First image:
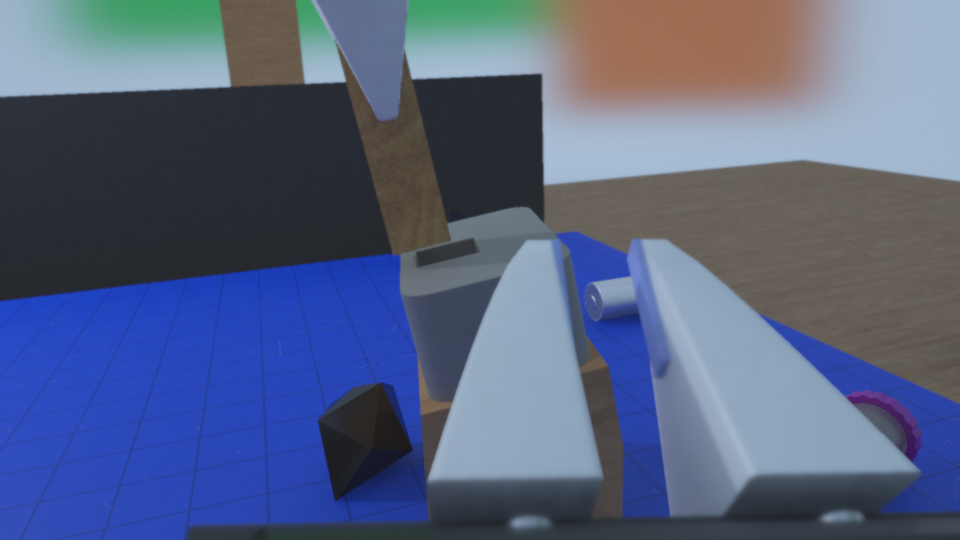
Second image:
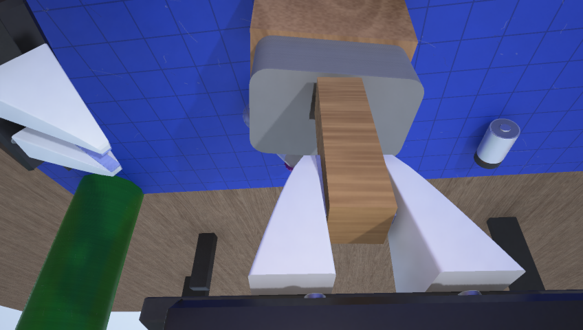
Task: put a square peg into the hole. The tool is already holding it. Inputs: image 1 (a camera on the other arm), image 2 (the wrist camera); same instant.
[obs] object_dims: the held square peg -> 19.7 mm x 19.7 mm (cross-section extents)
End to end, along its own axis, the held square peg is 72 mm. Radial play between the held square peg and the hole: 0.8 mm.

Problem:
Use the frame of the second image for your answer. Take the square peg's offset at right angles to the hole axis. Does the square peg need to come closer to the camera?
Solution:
No.

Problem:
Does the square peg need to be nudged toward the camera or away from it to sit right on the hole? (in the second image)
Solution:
Away from it

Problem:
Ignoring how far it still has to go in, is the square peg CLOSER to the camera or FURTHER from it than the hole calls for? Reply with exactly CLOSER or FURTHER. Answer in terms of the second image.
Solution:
CLOSER

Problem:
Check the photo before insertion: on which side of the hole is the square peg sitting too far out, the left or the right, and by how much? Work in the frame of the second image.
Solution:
The right, 2.4 mm

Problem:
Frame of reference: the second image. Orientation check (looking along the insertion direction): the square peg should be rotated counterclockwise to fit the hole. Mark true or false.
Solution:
False

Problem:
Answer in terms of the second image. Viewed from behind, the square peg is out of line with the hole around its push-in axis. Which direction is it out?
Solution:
Counterclockwise

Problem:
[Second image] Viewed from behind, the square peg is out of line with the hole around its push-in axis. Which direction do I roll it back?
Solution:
Clockwise
